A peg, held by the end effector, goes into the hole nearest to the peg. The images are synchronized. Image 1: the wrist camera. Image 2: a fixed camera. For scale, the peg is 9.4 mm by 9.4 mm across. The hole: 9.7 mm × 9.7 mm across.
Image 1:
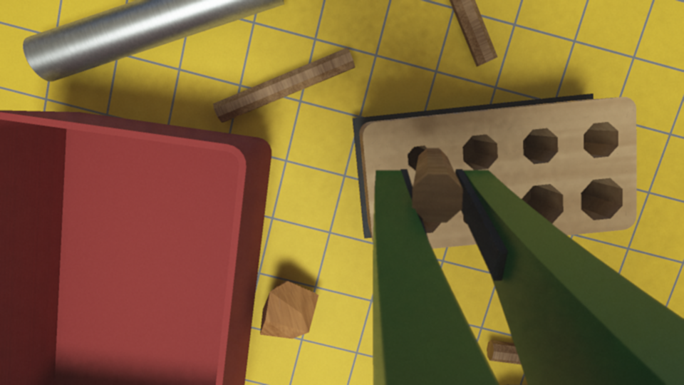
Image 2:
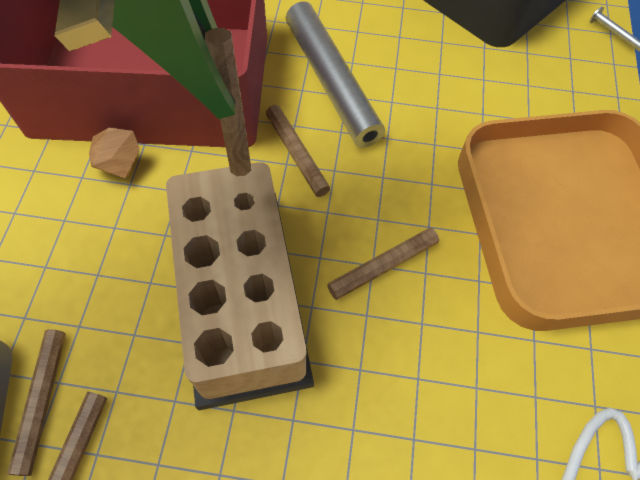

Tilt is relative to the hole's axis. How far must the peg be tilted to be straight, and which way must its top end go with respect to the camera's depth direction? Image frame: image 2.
10 degrees, top end toward the camera
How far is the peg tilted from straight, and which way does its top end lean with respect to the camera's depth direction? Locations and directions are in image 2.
10 degrees, top end away from the camera
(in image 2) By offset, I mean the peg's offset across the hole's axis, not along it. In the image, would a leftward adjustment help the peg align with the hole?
Yes
